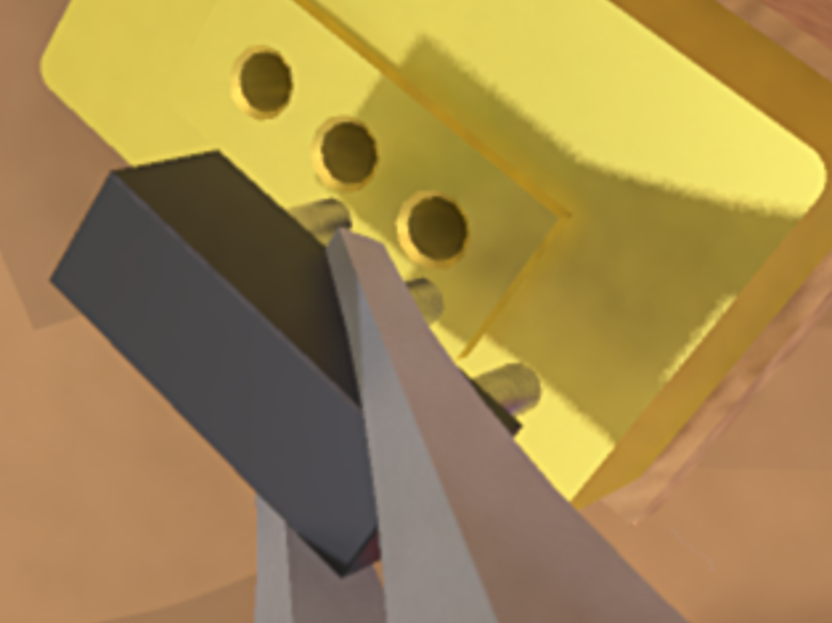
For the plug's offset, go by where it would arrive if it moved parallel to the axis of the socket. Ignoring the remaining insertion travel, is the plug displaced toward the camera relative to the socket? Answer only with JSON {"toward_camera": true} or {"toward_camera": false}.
{"toward_camera": true}
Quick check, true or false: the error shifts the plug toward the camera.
True
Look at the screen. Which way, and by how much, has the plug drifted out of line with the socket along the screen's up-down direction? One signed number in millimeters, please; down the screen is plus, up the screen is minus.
+16 mm
